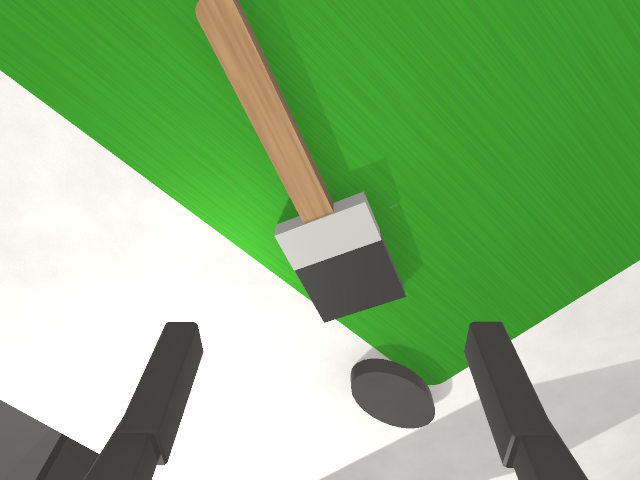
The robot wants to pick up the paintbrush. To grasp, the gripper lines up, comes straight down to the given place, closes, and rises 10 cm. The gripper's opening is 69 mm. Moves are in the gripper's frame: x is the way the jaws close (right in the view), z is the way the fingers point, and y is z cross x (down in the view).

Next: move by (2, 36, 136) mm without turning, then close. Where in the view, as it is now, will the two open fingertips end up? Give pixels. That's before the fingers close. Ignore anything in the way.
(274, 214) and (398, 213)

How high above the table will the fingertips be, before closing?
9 mm

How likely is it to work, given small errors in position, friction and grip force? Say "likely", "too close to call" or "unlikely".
likely
